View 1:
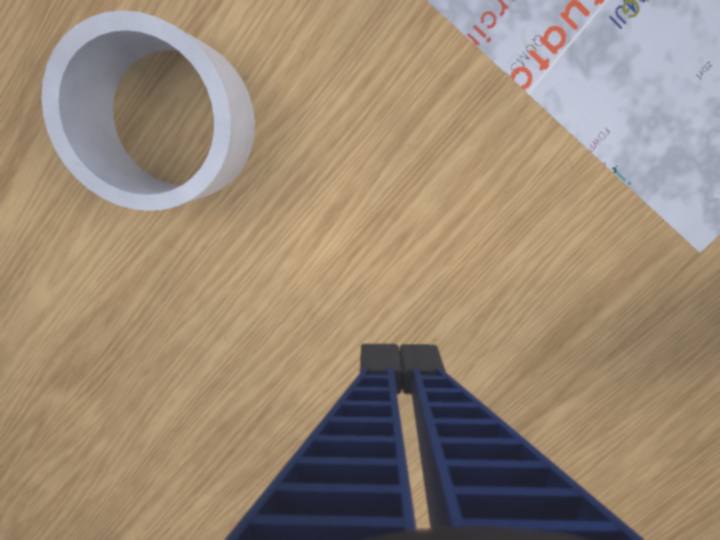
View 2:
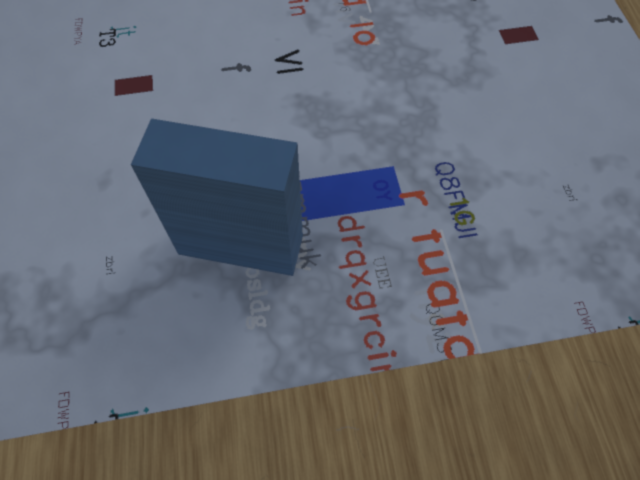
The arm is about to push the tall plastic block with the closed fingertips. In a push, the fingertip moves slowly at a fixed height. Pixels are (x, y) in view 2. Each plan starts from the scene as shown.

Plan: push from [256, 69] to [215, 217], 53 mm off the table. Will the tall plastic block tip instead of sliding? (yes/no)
yes

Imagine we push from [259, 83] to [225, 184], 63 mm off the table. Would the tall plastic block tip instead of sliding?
Yes.
